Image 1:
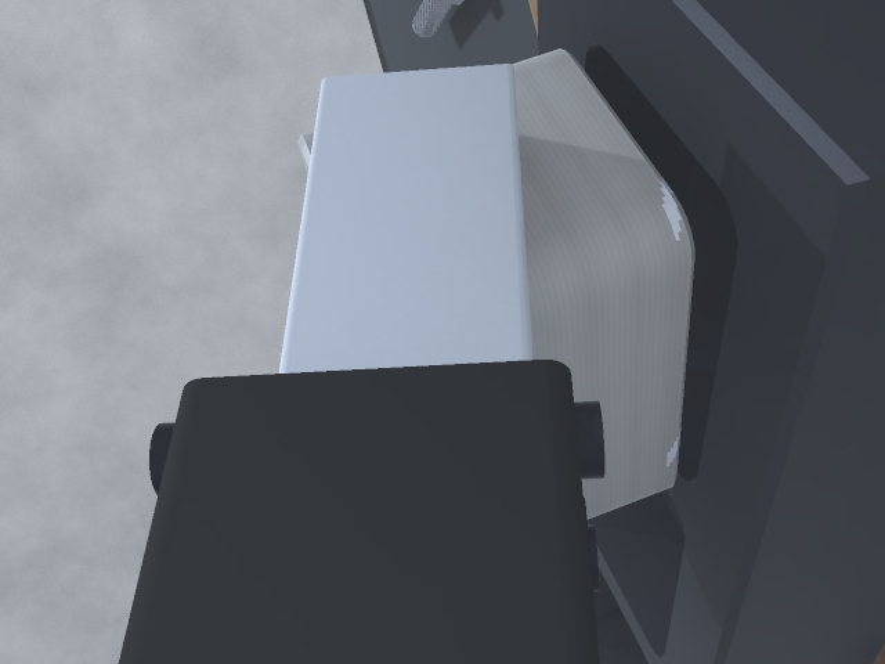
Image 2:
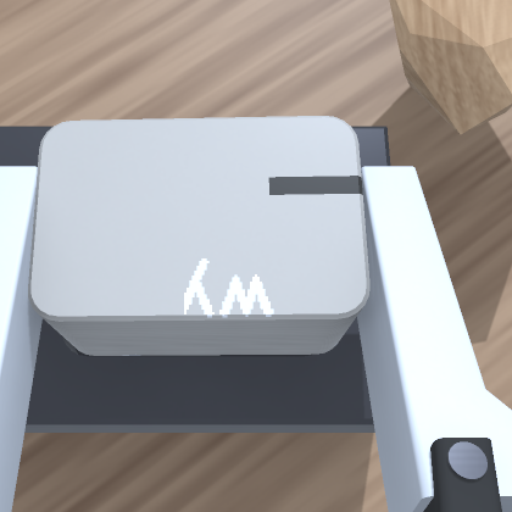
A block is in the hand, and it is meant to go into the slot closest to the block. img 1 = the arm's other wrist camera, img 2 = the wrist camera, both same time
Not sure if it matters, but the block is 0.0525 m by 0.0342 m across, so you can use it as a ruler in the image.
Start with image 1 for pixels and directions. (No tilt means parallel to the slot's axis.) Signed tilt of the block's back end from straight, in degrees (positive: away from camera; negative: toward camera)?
+3°
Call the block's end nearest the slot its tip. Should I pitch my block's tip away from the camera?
Yes.
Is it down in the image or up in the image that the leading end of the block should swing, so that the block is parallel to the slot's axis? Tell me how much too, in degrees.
0 degrees
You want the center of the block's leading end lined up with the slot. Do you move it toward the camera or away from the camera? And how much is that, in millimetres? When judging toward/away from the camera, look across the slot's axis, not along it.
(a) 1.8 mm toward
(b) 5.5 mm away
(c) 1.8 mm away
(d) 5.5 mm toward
c
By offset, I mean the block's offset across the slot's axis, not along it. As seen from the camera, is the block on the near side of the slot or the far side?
near
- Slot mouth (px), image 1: (643, 279)
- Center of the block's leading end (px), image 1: (622, 282)
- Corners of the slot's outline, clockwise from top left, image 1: (585, 25), (744, 217), (693, 498), (581, 317)
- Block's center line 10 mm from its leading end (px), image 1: (546, 309)
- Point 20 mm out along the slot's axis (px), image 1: (495, 331)
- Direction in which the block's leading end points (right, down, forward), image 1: [0.94, -0.33, 0.11]
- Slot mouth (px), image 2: (195, 270)
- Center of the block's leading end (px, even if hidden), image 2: (204, 269)
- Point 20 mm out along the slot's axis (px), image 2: (195, 241)
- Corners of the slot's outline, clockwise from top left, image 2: (69, 189), (322, 189), (331, 356), (59, 356)
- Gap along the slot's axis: 3.4 mm
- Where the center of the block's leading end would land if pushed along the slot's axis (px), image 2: (204, 273)
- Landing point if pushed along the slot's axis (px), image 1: (646, 273)
